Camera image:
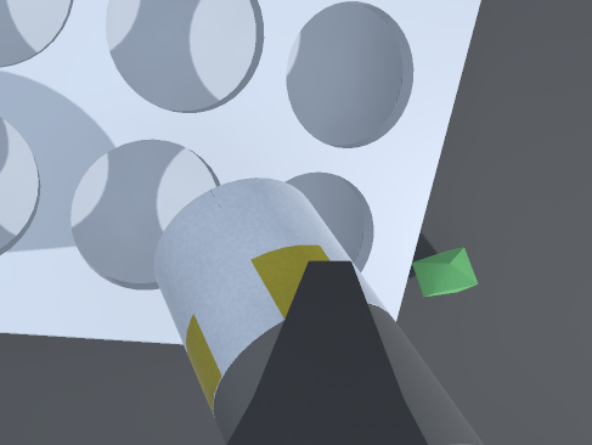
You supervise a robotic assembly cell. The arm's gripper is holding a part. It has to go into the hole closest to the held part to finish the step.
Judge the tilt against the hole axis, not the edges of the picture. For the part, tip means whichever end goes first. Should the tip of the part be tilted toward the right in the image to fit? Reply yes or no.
yes
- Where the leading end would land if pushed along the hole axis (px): (196, 214)
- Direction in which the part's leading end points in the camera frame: [-0.43, -0.62, 0.66]
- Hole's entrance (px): (151, 216)
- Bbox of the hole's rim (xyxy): [70, 139, 225, 290]
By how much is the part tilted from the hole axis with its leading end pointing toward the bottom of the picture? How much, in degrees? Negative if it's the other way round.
-24
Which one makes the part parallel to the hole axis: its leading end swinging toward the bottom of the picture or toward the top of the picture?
Down
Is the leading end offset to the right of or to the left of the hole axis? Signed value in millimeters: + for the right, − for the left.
10.1
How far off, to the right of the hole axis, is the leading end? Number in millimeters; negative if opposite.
10.1
